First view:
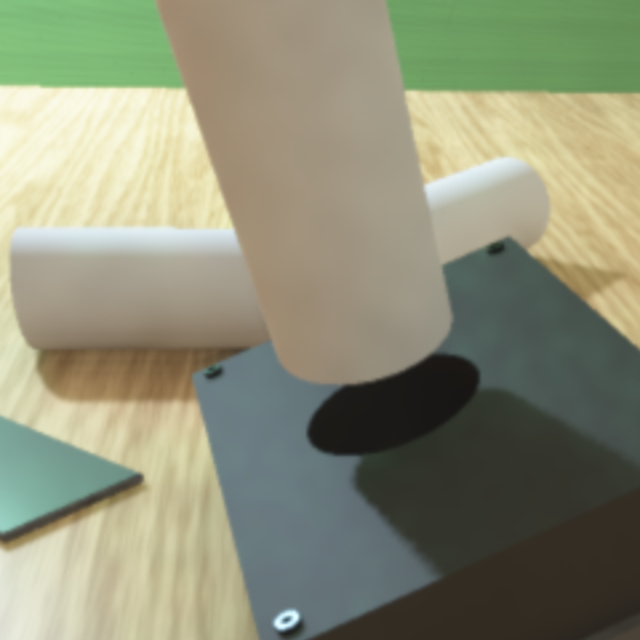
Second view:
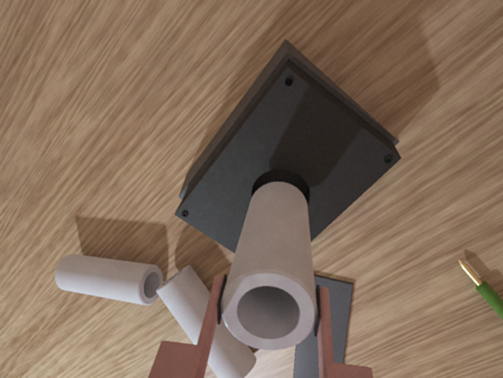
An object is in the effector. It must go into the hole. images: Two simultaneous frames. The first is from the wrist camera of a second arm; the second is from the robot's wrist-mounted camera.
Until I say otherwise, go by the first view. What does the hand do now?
Swing the object's tail end 6° left and 8° away from the camera, pivoting on its tip. Then slide it straight in.

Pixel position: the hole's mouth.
[392, 402]

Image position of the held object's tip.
[364, 331]

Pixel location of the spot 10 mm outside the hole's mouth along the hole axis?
[374, 359]

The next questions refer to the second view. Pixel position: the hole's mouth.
[280, 195]

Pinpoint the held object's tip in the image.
[278, 209]

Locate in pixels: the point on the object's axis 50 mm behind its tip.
[274, 248]

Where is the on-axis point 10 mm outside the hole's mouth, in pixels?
[279, 203]

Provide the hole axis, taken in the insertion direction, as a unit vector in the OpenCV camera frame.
[0.11, -0.49, 0.86]

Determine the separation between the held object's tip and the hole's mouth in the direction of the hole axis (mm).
15.9 mm

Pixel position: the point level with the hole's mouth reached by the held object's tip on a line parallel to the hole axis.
[279, 195]

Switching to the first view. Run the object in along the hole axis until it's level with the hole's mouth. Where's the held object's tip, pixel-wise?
[392, 400]

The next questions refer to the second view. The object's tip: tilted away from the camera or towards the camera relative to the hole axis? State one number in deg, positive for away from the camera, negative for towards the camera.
10
